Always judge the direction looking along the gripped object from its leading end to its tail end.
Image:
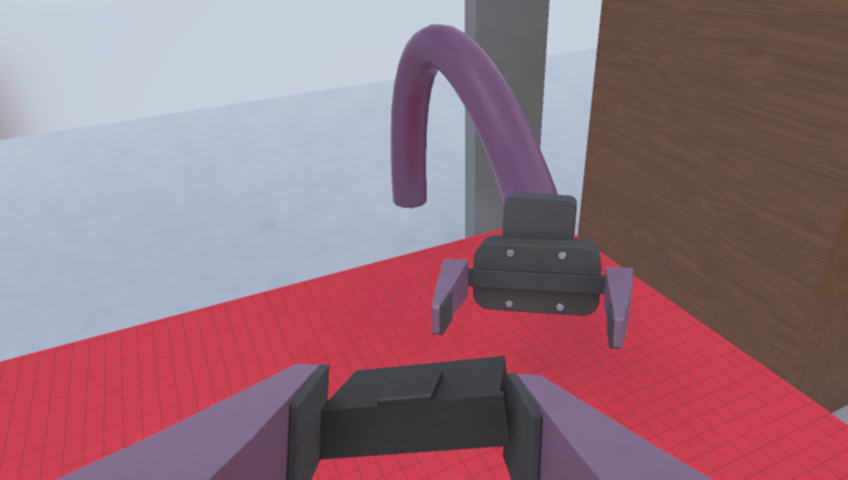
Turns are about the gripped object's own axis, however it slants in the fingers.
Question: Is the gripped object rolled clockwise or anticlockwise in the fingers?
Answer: Clockwise
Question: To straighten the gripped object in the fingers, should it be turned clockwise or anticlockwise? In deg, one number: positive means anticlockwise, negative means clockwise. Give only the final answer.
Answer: 11.3
